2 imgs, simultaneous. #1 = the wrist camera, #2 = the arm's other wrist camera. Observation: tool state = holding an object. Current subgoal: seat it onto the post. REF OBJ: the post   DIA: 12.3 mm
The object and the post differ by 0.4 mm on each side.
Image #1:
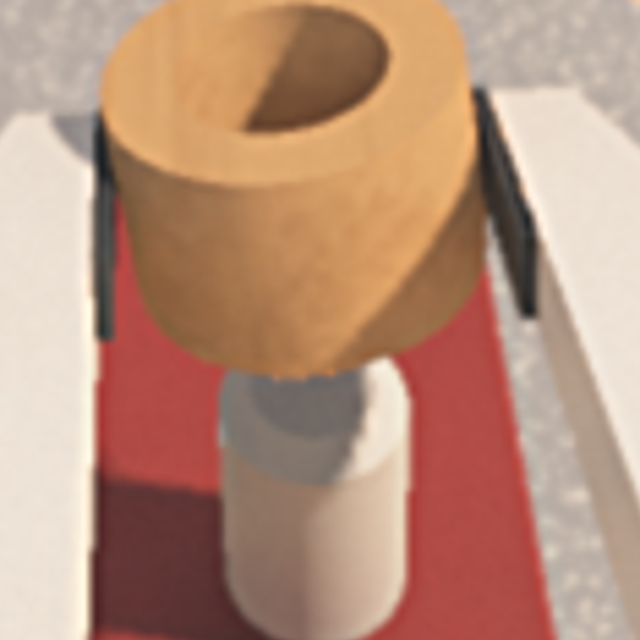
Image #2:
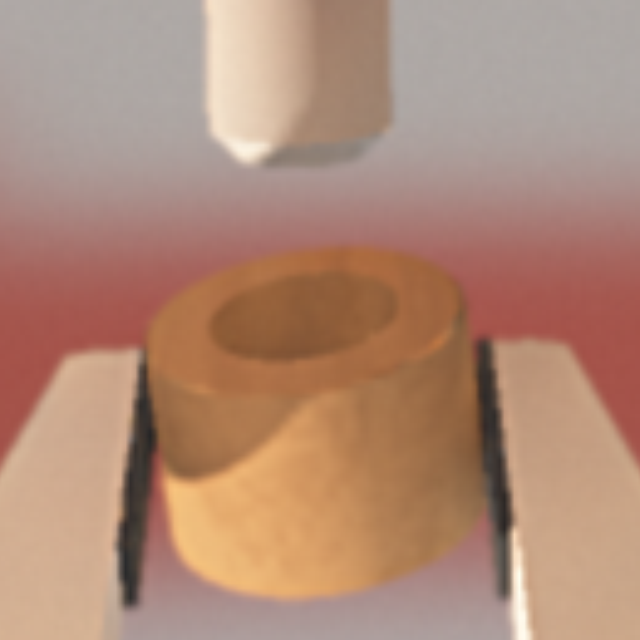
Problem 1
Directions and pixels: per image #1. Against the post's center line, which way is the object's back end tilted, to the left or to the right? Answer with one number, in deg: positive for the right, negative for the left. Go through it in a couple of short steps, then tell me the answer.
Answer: Leading end at (311, 254)
10 mm back along its center line: (290, 122)
If it were straight, that would be at (309, 138)
The difference has a component of 19.6 px to the left
At about 16.63 px/mm, that's 19.6 / 16.63 = 1.2 mm
Its back end leans asin(1.2 / 10) = 7° that way, so its leading end points to the right
So: -7

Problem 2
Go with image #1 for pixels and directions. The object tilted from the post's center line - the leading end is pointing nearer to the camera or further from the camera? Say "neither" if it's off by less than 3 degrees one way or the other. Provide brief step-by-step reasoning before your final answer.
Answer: If it were straight, the object would be seen about 42° from end-on
It's seen about 51° from end-on
Its back end leans 51 - 42 = 9° further from the camera, so its leading end points nearer to the camera
So: nearer

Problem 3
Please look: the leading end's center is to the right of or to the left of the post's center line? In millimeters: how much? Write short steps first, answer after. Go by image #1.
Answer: Leading end at (311, 254), post at (312, 383)
Gap along the axis ≈ 11.1 mm
Pushed straight on, it lands at (314, 373)
Its miss has a component of 2.0 px to the right
Scale that way ≈ 15.47 px/mm
Offset = 2.0 / 15.47 = 0.1 mm
So: right, 0.1 mm
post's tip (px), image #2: (302, 154)
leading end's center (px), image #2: (304, 314)
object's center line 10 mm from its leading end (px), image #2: (323, 449)
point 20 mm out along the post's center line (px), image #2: (309, 448)
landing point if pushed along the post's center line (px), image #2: (300, 151)

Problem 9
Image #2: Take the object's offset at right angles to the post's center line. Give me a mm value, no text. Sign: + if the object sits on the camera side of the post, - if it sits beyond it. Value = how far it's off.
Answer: -0.8

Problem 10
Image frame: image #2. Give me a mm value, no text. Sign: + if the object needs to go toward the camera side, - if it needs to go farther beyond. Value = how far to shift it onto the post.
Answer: 0.8

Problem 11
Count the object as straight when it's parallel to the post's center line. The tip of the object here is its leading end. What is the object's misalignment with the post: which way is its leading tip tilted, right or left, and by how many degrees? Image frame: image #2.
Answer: Left, 6 degrees

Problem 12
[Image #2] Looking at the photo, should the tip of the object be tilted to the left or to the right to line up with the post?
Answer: To the right.
